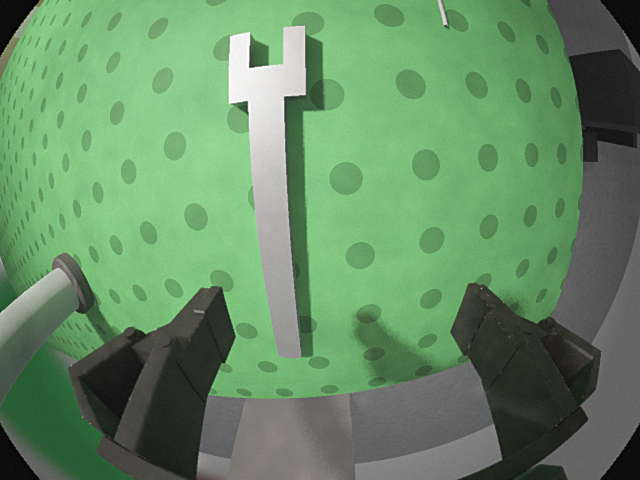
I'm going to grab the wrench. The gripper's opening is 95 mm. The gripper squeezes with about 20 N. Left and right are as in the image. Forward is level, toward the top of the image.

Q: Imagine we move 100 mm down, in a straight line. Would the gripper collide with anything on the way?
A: Yes

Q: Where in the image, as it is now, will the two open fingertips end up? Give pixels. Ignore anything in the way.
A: (275, 229) and (395, 229)

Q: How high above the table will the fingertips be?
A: -20 mm

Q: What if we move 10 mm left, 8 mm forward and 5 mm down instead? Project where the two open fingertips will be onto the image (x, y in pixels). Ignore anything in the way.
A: (207, 288) and (438, 289)

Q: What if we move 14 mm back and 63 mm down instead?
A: (266, 269) and (408, 268)
